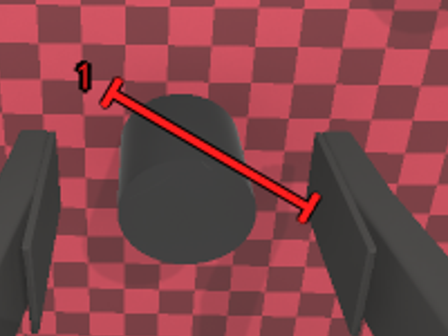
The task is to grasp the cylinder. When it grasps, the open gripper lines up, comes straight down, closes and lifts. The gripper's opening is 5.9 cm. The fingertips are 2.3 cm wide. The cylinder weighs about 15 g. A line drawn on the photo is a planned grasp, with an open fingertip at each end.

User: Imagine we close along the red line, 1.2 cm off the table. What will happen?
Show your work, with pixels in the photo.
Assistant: Open fingertips: (111, 92) and (309, 208)
Way in: clear.
The fingers overlap it by 1.0 cm from their tips.
Width at the pads: 3.0 cm
Once gripped, the pads press on it head-on.
Weight: about 15 g
Center of mass: (182, 175), 0.8 cm horizontally from the middle of where it's gripped
The pads can hold that.
Answer: It's held firmly, and lifts cleanly.
